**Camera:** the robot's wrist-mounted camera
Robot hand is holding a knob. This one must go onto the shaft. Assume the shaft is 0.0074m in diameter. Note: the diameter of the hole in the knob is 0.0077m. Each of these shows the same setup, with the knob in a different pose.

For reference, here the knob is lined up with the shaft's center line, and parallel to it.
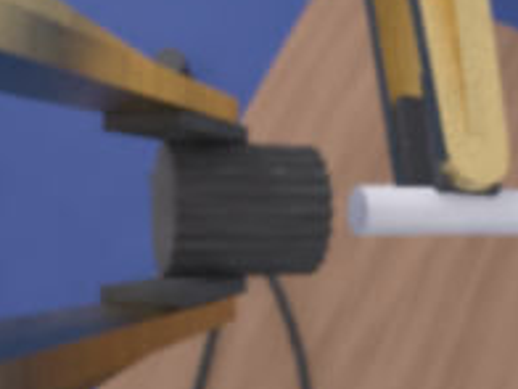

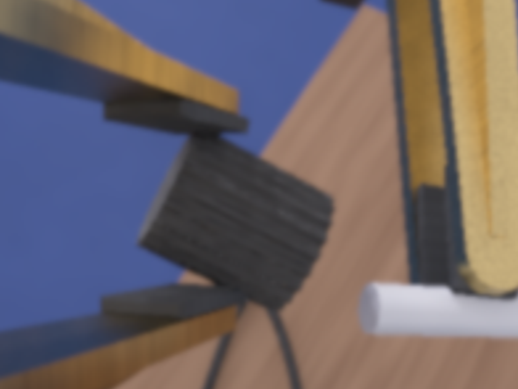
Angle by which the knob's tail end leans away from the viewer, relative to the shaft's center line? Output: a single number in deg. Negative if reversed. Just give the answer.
+3
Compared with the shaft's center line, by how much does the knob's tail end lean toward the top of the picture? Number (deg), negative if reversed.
+21
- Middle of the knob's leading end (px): [301, 253]
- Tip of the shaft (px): [369, 308]
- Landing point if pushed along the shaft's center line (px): [362, 258]

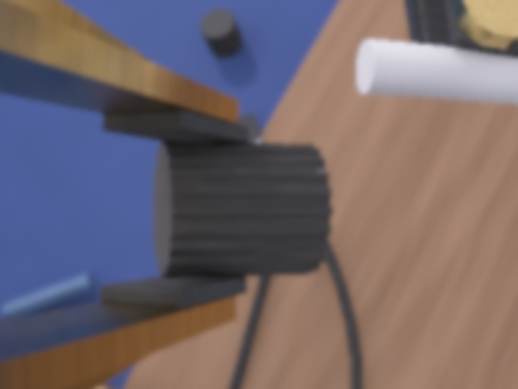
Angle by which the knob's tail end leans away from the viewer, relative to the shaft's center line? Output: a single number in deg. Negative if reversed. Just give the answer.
-3
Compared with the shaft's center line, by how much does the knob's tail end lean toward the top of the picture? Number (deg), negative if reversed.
0
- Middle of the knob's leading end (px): [309, 209]
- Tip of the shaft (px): [365, 66]
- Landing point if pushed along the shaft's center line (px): [338, 209]

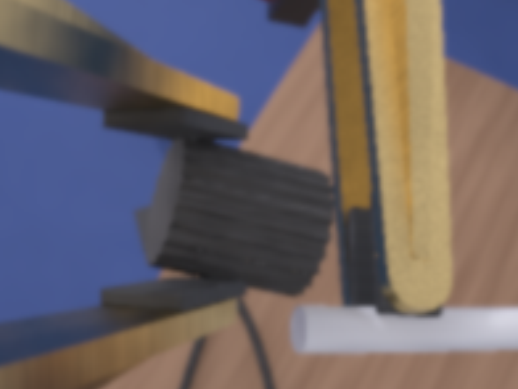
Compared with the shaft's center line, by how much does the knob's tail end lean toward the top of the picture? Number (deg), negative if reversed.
+9
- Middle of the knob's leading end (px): [306, 233]
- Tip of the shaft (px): [298, 329]
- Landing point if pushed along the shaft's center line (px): [319, 234]
